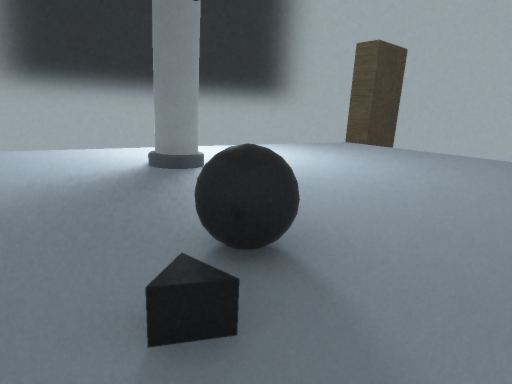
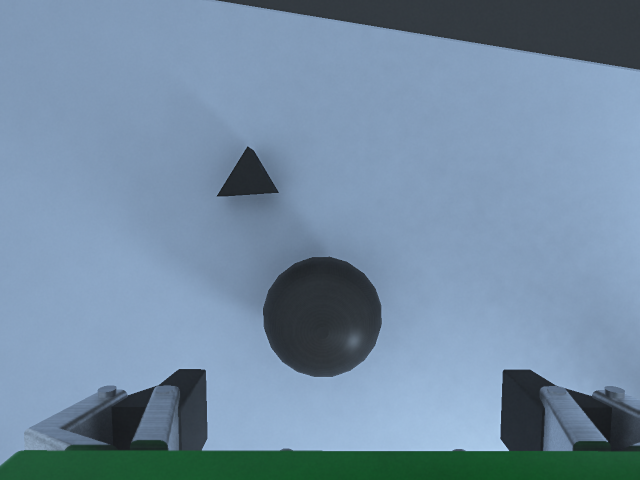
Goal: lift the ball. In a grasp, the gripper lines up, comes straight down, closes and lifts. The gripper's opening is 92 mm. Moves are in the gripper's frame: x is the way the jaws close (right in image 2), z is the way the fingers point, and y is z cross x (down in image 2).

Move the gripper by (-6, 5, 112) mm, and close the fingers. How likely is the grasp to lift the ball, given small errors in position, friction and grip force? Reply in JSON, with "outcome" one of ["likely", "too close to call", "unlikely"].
{"outcome": "too close to call"}

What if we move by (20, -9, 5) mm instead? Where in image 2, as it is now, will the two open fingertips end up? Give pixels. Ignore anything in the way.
(272, 371) and (558, 372)

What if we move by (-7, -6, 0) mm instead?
(185, 385) and (480, 385)

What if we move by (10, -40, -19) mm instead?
(225, 289) and (573, 289)

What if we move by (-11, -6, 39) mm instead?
(202, 346) and (435, 347)

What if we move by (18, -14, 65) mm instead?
(282, 309) and (488, 309)

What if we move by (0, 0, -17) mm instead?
(192, 431) and (524, 431)

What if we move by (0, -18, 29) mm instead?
(224, 324) and (473, 324)
